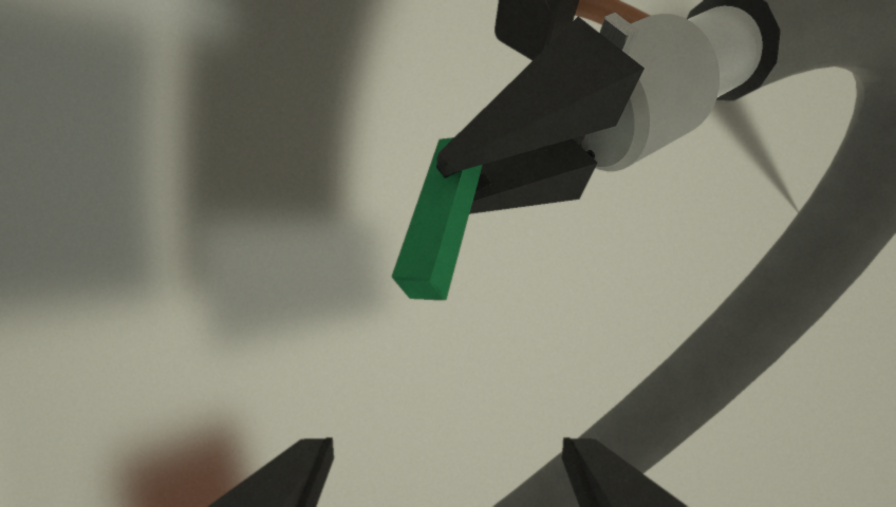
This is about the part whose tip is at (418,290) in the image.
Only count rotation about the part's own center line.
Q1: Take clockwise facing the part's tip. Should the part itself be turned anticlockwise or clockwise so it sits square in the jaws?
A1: Clockwise
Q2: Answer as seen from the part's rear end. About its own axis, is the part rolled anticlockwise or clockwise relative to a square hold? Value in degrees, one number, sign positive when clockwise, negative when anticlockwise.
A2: +23.1
